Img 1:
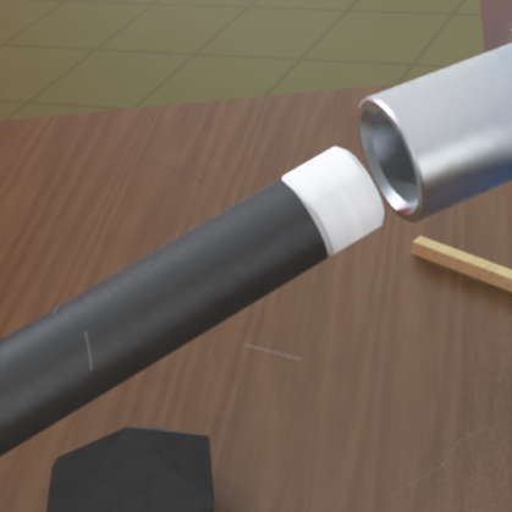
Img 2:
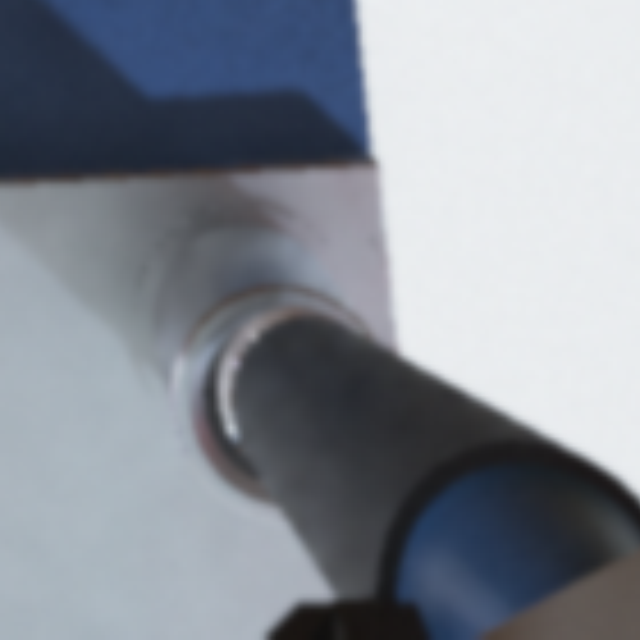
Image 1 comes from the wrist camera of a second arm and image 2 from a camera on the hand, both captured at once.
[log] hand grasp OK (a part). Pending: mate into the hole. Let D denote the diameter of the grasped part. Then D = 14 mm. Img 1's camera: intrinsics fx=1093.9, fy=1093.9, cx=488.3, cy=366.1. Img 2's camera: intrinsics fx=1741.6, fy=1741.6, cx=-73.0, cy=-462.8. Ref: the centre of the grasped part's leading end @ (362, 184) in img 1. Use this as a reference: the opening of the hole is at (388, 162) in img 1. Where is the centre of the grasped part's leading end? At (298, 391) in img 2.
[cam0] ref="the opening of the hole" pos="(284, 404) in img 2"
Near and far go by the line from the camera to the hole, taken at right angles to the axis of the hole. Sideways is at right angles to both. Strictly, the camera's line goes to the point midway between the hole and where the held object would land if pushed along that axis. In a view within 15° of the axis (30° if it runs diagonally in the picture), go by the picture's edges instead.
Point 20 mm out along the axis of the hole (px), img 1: (272, 208)
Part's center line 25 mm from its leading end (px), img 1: (223, 266)
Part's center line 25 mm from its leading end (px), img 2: (340, 431)
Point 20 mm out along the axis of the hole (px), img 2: (320, 479)
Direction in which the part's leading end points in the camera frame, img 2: [0.07, 0.34, 0.94]
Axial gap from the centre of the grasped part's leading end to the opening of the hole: 4.7 mm
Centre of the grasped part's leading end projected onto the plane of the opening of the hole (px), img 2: (290, 376)
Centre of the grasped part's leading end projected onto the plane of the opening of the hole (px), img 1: (388, 173)
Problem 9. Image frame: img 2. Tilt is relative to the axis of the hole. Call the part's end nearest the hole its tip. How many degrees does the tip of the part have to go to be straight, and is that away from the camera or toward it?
9°, toward the camera
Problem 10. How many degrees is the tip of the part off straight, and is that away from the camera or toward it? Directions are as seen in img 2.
9°, away from the camera
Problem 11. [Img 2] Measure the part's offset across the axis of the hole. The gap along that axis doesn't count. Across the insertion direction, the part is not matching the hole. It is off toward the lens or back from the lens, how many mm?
Toward the lens, 1.9 mm.
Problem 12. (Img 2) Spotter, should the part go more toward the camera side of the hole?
No
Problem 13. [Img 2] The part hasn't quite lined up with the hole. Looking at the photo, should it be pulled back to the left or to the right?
It should be pulled back to the left.
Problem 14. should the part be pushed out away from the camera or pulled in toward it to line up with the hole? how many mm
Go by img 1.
pulled in toward the camera, 1.9 mm
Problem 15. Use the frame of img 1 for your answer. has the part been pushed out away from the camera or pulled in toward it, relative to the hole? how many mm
pushed out away from the camera, 1.9 mm
